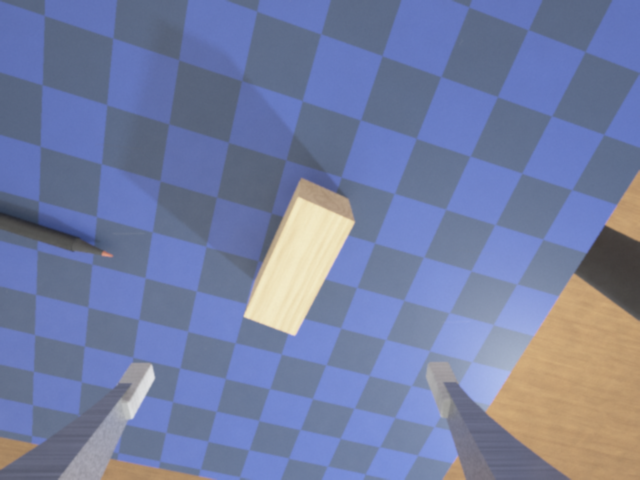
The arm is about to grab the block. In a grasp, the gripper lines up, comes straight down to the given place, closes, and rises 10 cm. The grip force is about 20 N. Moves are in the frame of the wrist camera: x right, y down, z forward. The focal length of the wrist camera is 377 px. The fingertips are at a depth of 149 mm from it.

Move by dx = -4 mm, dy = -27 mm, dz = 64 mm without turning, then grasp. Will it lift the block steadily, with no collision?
No.

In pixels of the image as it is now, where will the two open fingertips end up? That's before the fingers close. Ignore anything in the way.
[196, 283] and [387, 283]
